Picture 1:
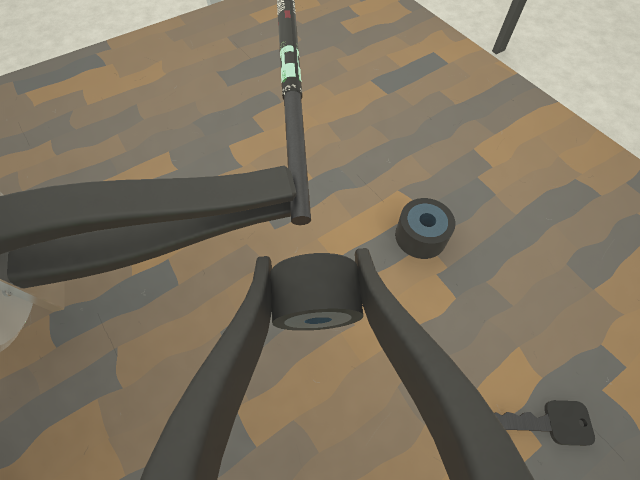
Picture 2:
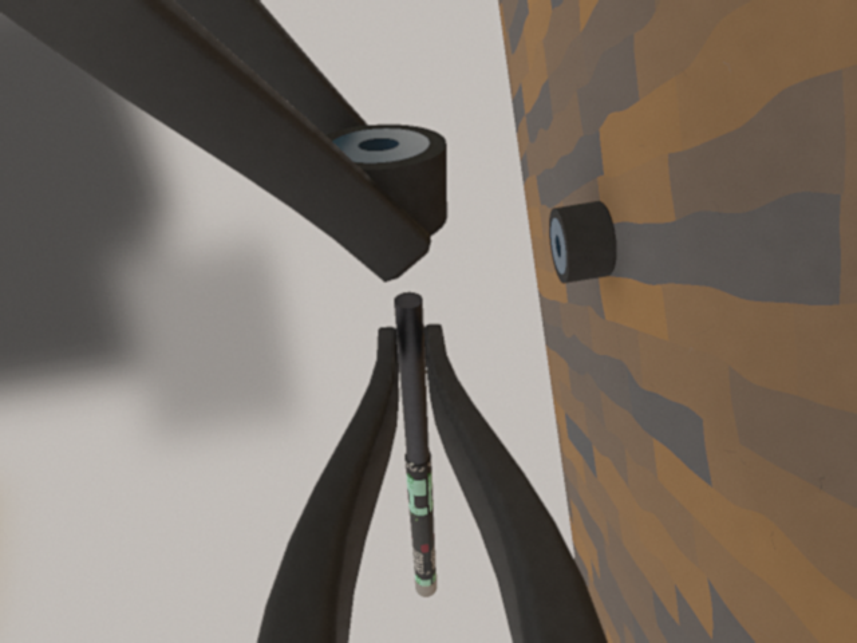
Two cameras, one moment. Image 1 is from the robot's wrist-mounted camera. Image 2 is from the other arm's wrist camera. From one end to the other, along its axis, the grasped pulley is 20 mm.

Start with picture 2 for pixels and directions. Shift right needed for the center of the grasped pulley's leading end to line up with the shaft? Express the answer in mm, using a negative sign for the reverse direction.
5
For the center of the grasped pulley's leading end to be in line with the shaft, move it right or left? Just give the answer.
Right
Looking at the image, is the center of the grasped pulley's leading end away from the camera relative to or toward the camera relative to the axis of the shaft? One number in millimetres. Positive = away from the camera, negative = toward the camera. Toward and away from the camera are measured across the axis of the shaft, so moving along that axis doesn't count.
4
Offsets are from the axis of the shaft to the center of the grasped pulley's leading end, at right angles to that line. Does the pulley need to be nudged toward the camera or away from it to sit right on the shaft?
Toward it
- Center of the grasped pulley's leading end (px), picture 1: x=313, y=268
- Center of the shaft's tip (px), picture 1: x=301, y=220
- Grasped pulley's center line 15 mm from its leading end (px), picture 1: x=317, y=307
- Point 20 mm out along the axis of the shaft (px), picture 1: x=304, y=266
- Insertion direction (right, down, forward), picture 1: [-0.08, -0.91, 0.41]
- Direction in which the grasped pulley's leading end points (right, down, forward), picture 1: [-0.08, -0.91, 0.41]
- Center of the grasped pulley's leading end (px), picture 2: x=385, y=220
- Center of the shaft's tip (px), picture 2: x=408, y=299
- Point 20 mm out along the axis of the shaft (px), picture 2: x=404, y=235
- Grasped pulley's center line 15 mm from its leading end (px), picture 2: x=380, y=164
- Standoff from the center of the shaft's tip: 23 mm
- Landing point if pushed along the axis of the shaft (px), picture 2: x=391, y=293
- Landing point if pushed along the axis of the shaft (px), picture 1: x=309, y=214
